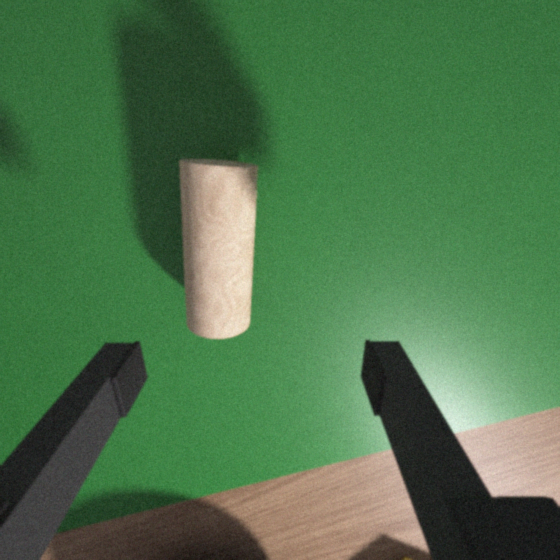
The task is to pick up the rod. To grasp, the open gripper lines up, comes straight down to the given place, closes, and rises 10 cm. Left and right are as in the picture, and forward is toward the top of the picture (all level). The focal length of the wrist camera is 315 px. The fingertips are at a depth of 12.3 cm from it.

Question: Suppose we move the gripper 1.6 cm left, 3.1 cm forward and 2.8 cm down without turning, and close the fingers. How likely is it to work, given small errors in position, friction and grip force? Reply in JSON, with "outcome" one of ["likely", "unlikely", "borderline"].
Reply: {"outcome": "borderline"}

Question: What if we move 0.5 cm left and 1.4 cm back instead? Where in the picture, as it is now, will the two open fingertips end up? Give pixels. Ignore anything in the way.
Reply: [139, 386] and [347, 385]

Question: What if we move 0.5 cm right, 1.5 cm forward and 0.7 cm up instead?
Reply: [144, 336] and [386, 335]

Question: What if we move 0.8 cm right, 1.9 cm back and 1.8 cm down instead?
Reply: [185, 367] and [366, 366]
